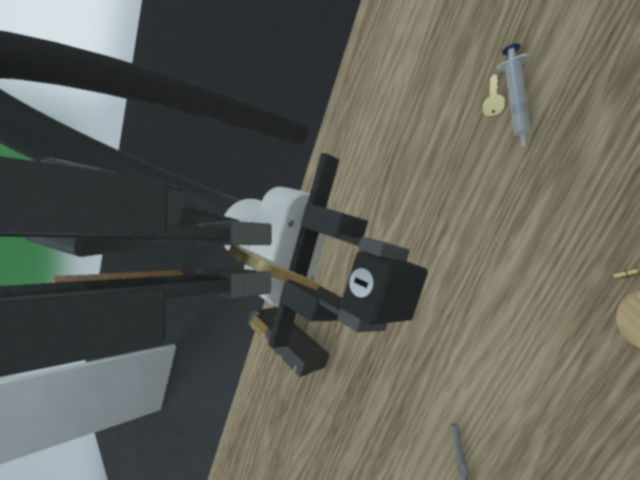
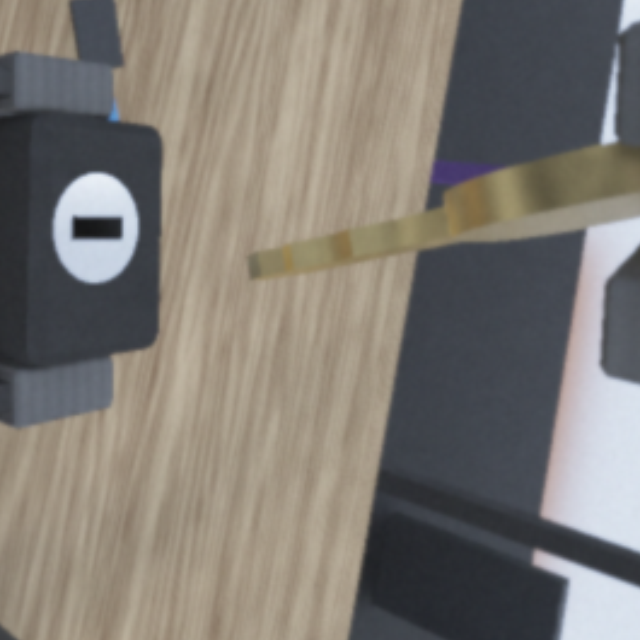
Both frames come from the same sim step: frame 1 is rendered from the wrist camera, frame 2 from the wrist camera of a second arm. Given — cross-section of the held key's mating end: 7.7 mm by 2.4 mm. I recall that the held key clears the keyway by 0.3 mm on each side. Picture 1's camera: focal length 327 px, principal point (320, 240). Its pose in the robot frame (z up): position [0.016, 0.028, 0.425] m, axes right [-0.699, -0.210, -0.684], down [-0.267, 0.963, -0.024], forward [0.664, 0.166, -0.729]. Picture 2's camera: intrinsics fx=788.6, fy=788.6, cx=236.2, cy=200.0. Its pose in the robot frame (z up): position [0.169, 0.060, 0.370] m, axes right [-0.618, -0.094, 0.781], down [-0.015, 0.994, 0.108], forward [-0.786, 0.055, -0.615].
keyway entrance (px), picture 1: (361, 282)
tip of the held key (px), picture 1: (316, 285)
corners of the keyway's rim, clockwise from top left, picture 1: (355, 276), (368, 282), (366, 288), (353, 282)
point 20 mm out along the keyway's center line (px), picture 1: (334, 281)
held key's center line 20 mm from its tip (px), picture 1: (285, 272)
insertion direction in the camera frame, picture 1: [0.67, 0.13, 0.73]
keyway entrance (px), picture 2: (97, 228)
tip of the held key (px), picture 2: (255, 268)
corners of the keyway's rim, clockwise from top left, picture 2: (71, 215), (122, 216), (122, 239), (71, 240)
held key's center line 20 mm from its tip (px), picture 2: (436, 228)
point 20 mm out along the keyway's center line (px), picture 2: (217, 232)
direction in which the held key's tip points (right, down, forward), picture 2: [-0.76, 0.22, 0.61]
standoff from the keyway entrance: 28 mm
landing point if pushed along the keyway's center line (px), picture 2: (79, 255)
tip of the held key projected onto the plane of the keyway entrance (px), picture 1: (354, 287)

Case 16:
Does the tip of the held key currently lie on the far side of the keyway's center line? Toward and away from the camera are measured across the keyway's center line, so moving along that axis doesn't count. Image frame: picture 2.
no

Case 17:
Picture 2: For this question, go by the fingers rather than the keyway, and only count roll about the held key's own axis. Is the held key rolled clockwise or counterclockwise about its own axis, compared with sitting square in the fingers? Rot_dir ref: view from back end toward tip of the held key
clockwise

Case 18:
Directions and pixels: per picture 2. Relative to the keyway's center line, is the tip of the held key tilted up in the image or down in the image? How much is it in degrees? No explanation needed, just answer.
13 degrees down

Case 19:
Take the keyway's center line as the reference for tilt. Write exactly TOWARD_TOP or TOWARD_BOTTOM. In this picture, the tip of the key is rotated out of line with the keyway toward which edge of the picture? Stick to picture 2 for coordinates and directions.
TOWARD_BOTTOM

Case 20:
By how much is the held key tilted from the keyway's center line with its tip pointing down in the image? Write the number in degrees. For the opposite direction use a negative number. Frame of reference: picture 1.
12
